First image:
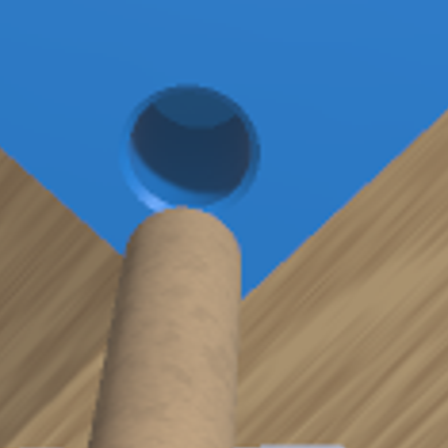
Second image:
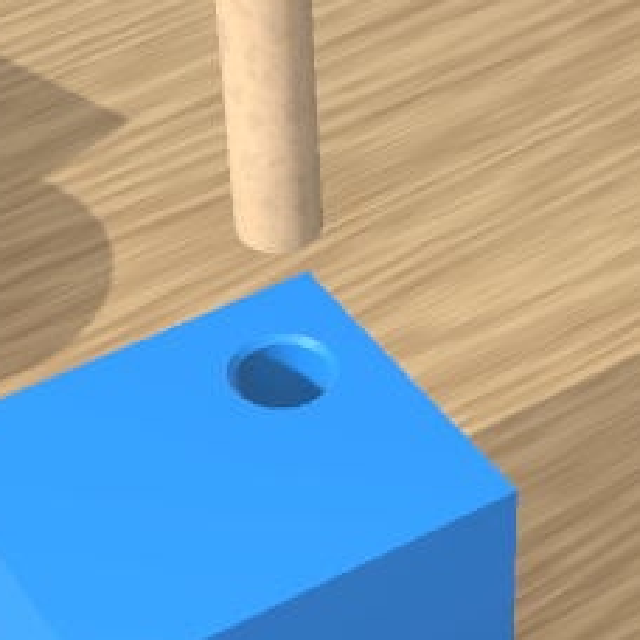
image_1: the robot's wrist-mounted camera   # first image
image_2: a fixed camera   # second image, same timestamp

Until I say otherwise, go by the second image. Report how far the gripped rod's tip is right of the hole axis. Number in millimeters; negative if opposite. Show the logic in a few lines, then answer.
Tip at (278, 224), hole at (282, 370)
Gap along the axis ≈ 22.1 mm
Pushed straight in, it lands at (287, 353)
Its miss has a component of 6.2 px right
Scale that way ≈ 7.44 px/mm
Offset = 6.2 / 7.44 = 0.8 mm
Answer: 0.8

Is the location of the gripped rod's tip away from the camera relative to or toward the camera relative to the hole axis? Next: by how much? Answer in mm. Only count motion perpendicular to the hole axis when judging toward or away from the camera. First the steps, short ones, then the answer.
The second image: tip at (278, 224), hole at (282, 370)
The first image: tip at (182, 262), hole at (189, 153)
Let g be the gap along the axis, d the offset away from the second image's camera, and s the offset to the right in the second image
s ≈ 0.8 mm
In the second image it looks 18.6 mm out along the axis: 0.74 g + 0.67 d = 18.6
In the first image it looks 10.4 mm out along the axis: 0.33 g + 0.86 d + 0.39 s = 10.4
Solving: g = 22.2 mm, d = 3.2 mm
Answer: Away, 3.2 mm
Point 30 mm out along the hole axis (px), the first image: (176, 260)
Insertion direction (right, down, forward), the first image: [0.01, -0.46, 0.89]
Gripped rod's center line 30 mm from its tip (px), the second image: (265, 25)
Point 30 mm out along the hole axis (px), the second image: (269, 192)
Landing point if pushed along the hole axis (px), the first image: (191, 184)

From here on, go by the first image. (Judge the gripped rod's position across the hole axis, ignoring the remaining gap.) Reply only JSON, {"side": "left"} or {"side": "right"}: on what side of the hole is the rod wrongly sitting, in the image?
{"side": "right"}

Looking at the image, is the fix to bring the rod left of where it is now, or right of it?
The fix is to bring it left.
